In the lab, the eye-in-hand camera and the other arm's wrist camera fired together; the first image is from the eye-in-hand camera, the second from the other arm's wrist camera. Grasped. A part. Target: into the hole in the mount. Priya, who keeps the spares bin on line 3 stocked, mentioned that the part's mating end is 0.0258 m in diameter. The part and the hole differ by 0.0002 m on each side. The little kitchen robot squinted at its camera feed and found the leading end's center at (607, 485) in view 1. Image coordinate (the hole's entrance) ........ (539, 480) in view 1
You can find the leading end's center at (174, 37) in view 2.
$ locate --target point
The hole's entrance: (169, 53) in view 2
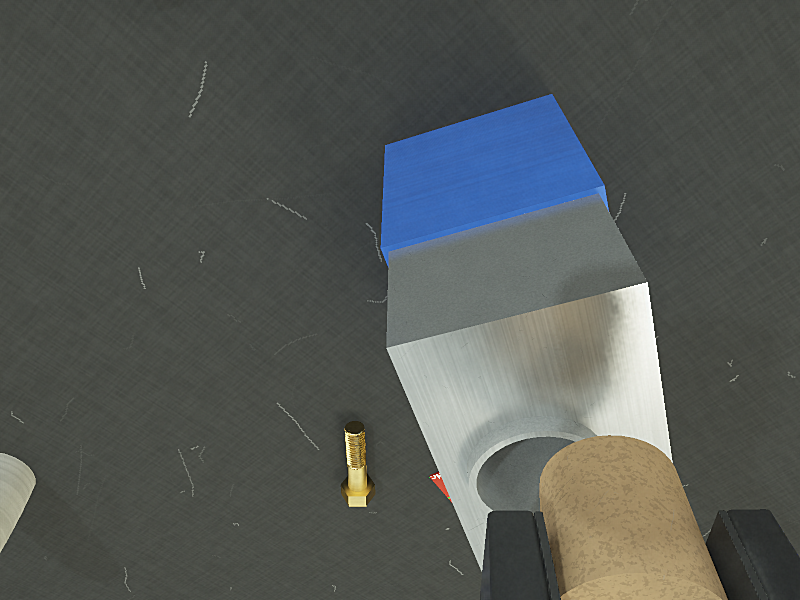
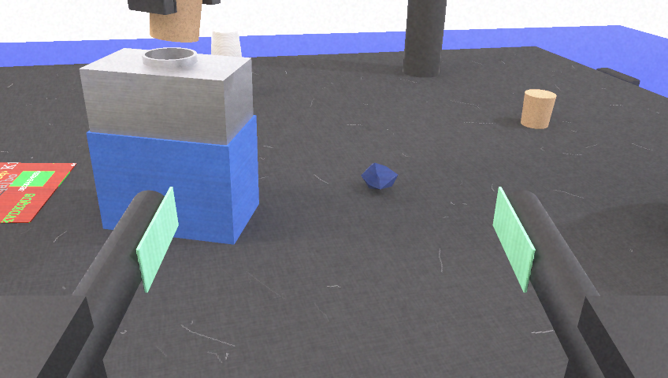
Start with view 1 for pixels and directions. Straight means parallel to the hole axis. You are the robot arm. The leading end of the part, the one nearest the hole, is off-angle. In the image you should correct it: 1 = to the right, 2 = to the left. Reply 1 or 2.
2
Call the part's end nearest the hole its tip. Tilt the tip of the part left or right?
Left
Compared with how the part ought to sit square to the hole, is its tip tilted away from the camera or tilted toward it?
Away from the camera
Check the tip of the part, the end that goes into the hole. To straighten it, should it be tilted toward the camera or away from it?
Toward the camera
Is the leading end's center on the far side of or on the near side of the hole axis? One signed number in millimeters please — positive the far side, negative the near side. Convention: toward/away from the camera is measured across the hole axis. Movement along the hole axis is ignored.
-9.5
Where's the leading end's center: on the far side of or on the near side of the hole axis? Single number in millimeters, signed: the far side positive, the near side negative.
-9.5
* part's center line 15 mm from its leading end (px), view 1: (621, 554)
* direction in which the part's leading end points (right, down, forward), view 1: [0.12, -0.51, 0.85]
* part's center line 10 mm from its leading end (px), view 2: (175, 17)
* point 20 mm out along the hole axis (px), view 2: (165, 16)
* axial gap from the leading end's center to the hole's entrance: 11.9 mm
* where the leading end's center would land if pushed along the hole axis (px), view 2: (176, 60)
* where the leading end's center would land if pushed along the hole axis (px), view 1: (592, 437)
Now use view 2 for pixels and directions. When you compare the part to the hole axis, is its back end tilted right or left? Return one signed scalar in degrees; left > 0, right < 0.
-6.9
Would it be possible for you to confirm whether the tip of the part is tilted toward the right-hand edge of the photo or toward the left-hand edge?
It is tilted toward the left-hand edge.
